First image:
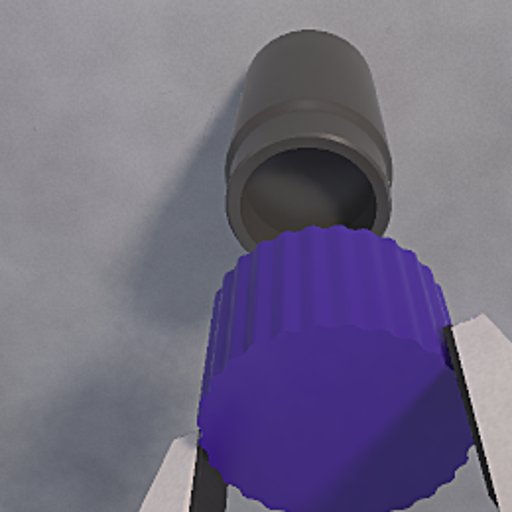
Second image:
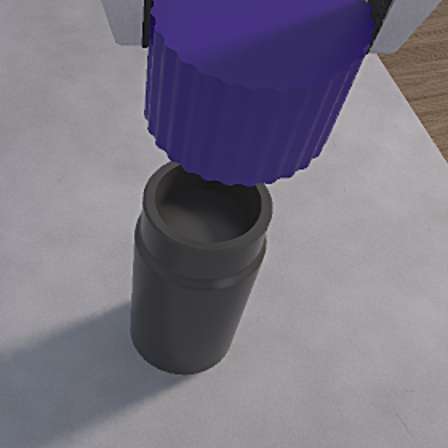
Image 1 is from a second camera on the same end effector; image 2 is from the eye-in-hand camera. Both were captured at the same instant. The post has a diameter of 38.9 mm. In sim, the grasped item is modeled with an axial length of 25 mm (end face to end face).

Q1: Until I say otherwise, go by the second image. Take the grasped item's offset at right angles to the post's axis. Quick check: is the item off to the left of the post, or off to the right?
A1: It's off to the right.

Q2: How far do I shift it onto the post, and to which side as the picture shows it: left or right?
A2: 2.5 mm to the left

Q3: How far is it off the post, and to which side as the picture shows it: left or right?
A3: 2.5 mm to the right

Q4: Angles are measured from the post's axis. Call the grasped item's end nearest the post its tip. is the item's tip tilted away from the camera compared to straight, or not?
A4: yes

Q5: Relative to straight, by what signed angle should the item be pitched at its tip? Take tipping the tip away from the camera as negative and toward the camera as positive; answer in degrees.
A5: +3°

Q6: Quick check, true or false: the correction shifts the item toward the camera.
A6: False

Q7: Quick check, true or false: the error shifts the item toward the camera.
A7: True

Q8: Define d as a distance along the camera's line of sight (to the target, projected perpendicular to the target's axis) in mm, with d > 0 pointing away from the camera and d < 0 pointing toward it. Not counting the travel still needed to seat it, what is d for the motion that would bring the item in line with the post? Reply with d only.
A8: 5.0
